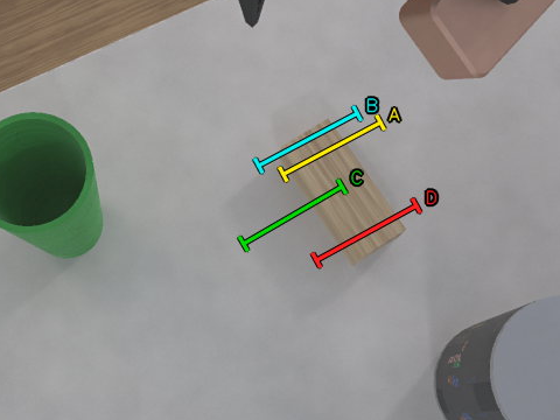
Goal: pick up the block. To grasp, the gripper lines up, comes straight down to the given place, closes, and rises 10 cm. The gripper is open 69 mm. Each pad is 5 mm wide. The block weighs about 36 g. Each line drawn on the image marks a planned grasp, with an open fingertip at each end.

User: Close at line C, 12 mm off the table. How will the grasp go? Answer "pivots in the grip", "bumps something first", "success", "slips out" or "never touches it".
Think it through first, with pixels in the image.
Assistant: Open fingertips: [243, 243] and [341, 186]
Way in: a finger hits the block at [347, 175].
Answer: bumps something first
